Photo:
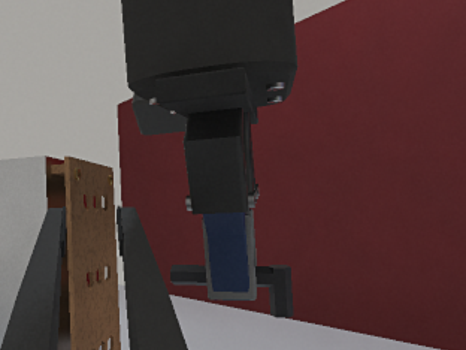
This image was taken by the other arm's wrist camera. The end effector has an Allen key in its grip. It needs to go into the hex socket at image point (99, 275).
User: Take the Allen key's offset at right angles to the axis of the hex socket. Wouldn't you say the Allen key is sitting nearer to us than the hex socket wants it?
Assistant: Yes
